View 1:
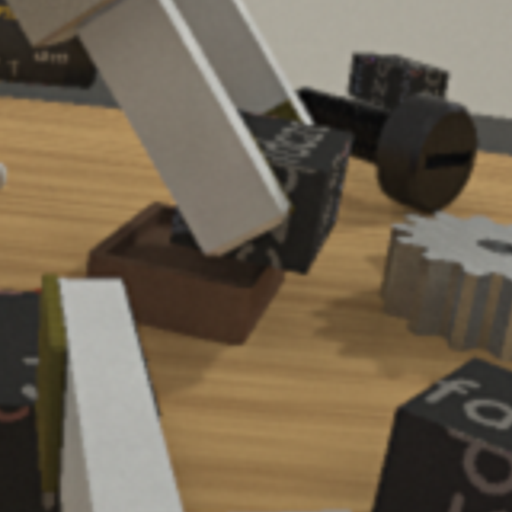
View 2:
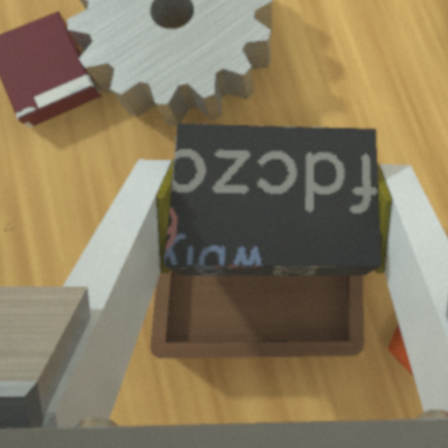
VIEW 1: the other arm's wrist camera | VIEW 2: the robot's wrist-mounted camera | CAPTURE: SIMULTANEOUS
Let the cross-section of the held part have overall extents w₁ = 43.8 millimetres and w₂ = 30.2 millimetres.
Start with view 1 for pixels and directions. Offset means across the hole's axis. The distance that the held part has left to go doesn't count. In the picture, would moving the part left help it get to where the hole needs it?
Yes

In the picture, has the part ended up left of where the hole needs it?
No

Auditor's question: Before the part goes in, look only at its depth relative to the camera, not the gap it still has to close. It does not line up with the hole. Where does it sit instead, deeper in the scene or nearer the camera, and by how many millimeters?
Nearer the camera, 6.1 mm

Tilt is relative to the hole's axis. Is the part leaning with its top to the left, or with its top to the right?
Top to the right

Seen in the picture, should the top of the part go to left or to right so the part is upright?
left
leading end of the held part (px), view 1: (258, 232)
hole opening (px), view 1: (197, 240)
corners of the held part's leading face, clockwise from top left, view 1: (169, 243), (218, 196), (336, 223), (306, 276)
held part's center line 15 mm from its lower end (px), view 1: (270, 169)
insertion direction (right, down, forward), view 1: [-0.10, 0.96, 0.28]
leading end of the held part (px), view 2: (276, 213)
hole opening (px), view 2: (261, 275)
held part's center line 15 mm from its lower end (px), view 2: (276, 200)
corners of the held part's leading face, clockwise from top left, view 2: (191, 153), (361, 157), (364, 275), (181, 275)
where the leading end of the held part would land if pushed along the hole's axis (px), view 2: (276, 217)
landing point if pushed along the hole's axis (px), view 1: (255, 257)

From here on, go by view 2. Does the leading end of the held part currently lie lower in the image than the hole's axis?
no

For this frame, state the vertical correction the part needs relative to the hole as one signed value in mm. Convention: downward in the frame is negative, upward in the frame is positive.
-14.8 mm
